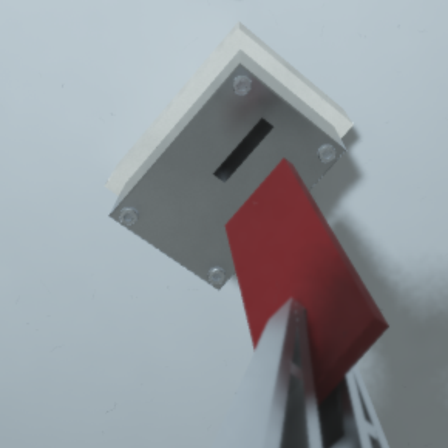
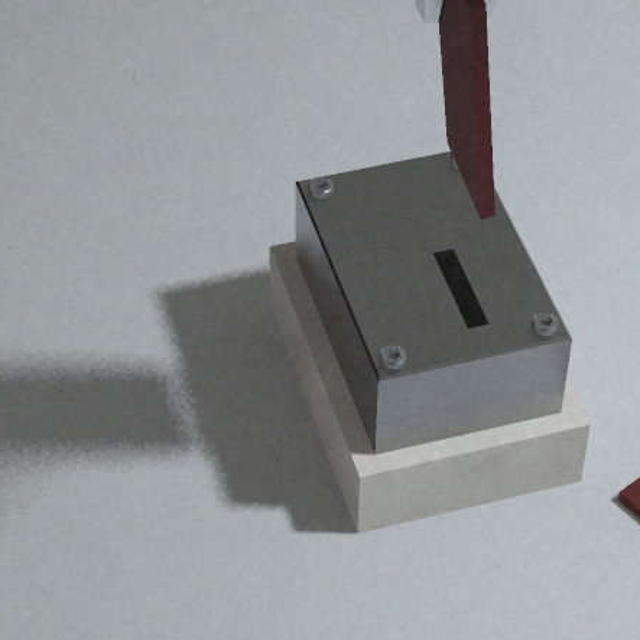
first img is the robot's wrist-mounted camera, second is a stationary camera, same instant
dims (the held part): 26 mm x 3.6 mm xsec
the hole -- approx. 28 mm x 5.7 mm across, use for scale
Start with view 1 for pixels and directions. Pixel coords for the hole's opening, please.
(243, 150)
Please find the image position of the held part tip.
(258, 194)
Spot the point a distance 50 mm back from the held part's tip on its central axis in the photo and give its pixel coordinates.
(302, 304)
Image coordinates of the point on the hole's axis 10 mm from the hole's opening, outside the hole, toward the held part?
(243, 160)
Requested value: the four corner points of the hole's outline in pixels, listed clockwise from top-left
(262, 117), (274, 126), (224, 183), (212, 174)
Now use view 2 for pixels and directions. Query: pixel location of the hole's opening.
(460, 288)
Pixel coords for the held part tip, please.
(470, 179)
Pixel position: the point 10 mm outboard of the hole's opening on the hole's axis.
(462, 261)
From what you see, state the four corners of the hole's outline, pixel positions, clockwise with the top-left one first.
(432, 253), (453, 248), (489, 324), (467, 328)
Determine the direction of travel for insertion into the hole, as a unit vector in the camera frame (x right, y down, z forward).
[-0.01, 0.65, 0.76]
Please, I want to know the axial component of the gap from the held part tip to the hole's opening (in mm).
43.5 mm
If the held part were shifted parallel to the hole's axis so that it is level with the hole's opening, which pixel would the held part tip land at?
(460, 302)
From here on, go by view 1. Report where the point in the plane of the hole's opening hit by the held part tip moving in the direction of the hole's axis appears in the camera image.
(255, 143)
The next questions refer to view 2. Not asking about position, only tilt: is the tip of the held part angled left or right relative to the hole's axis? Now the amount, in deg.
right, 5.3°
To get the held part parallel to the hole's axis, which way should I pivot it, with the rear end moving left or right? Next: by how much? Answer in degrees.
right, 5.3°
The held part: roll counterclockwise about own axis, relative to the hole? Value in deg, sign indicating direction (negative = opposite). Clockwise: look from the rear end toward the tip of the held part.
-0.9
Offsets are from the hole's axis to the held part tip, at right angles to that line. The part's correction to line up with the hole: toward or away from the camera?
Away
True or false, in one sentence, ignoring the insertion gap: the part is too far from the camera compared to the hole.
False, it is not too far from the camera.
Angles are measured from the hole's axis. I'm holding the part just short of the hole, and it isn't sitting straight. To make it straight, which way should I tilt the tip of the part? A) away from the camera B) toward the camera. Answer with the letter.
B
